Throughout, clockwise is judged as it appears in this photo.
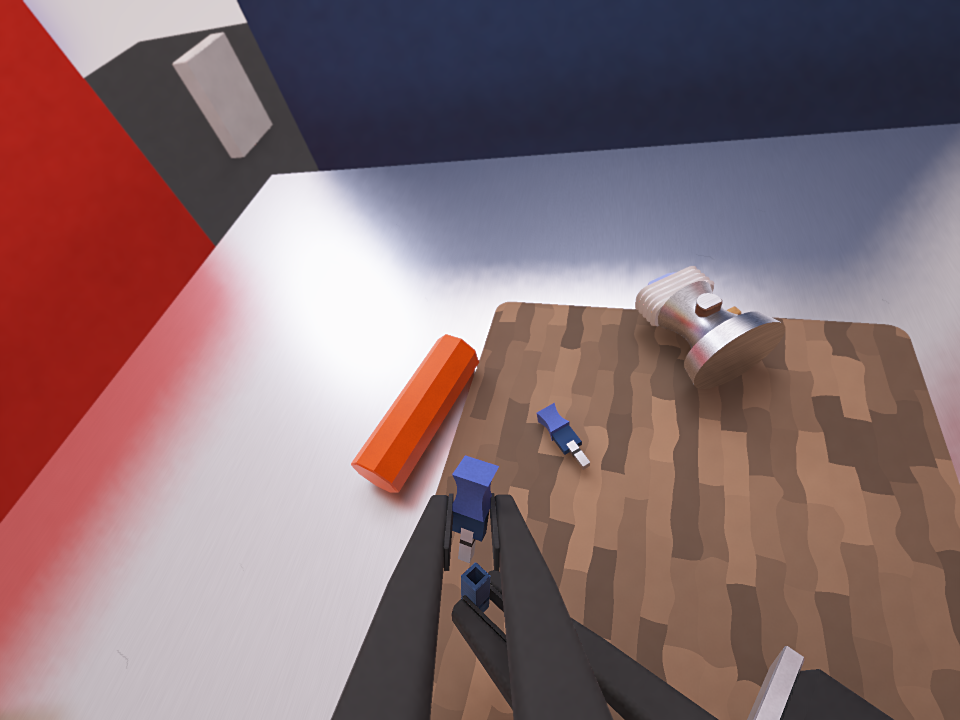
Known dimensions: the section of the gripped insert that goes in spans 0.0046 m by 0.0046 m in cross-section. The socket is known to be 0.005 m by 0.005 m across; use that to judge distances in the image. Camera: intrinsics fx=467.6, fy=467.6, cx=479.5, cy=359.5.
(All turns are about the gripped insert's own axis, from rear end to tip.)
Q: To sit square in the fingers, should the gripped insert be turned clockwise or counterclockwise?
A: counterclockwise

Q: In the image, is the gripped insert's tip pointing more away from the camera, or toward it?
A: away

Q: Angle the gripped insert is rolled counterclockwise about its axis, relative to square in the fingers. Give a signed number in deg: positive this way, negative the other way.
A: -22
